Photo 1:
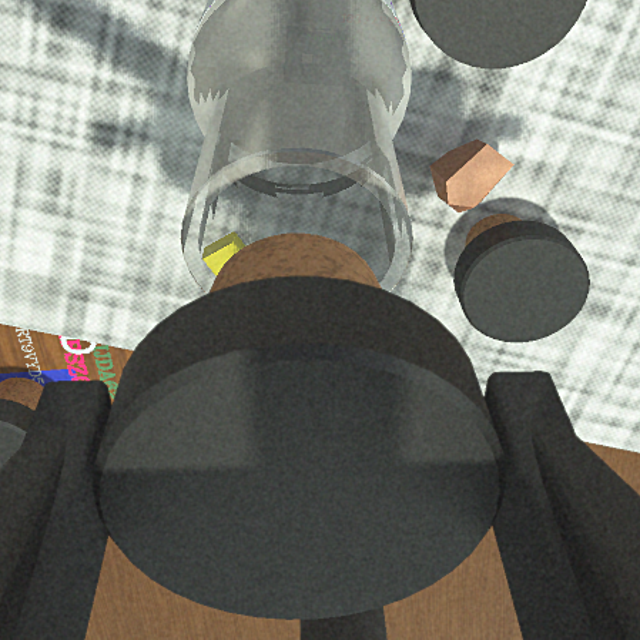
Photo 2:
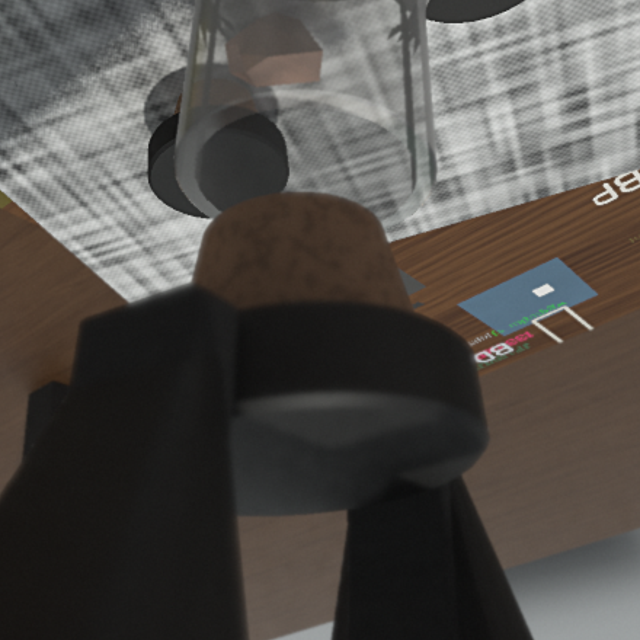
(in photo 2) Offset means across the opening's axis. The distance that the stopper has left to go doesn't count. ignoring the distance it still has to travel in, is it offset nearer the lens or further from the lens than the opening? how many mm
further from the lens, 1.0 mm

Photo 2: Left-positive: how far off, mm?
1.4 mm

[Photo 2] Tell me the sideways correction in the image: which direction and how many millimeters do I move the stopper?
Right, 1.4 mm

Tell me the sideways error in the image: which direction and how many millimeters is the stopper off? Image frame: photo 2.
Left, 1.4 mm

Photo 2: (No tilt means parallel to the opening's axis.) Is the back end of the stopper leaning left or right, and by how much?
Right, 4.5°

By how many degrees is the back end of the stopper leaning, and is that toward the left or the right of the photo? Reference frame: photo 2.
4.5°, toward the right.
